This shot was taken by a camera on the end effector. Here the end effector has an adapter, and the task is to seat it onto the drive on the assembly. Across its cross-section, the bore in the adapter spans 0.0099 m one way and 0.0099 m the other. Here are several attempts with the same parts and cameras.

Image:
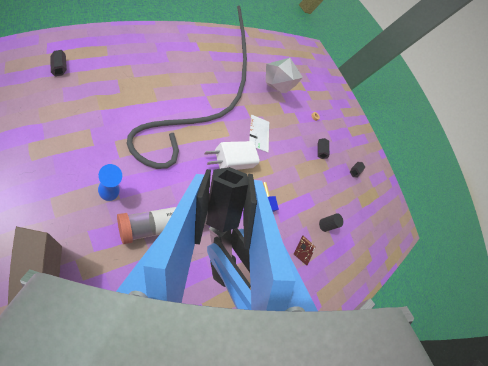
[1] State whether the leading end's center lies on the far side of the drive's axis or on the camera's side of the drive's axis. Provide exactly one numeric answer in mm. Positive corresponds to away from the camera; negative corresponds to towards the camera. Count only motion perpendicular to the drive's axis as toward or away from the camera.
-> -1.2
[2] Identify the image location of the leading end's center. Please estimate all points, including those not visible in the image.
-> (221, 220)
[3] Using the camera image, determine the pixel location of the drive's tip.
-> (220, 227)
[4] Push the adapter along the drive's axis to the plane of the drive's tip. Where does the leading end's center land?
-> (222, 229)
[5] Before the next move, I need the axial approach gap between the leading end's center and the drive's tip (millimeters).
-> 9.1 mm

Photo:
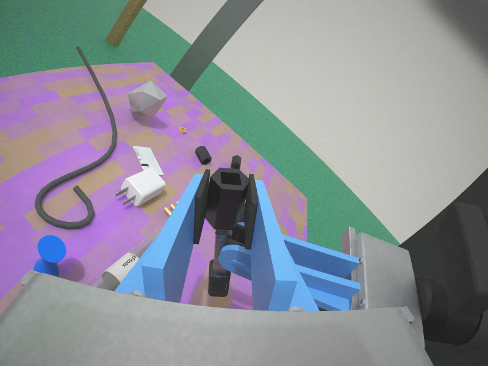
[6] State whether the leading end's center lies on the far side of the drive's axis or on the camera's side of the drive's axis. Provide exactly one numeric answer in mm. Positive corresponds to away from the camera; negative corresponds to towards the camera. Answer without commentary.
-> -0.5
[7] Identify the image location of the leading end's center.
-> (222, 218)
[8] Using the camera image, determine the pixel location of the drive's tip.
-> (223, 228)
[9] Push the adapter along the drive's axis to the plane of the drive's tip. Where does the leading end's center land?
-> (221, 229)
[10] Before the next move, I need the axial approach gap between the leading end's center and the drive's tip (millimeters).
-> 9.0 mm

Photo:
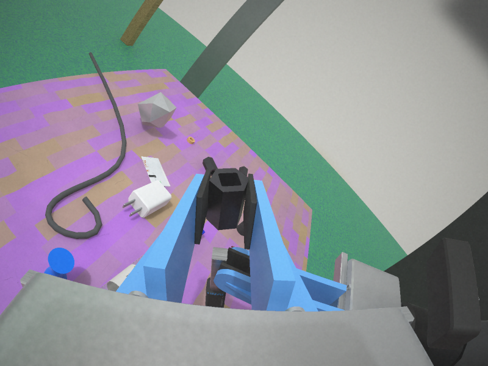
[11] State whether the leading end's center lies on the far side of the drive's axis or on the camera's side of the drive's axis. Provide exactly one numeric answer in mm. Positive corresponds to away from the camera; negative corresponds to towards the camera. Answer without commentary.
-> +4.1
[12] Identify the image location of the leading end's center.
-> (223, 217)
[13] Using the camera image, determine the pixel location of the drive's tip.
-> (219, 253)
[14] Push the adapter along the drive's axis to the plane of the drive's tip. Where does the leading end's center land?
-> (220, 248)
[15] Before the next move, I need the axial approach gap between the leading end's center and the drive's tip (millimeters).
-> 29.3 mm
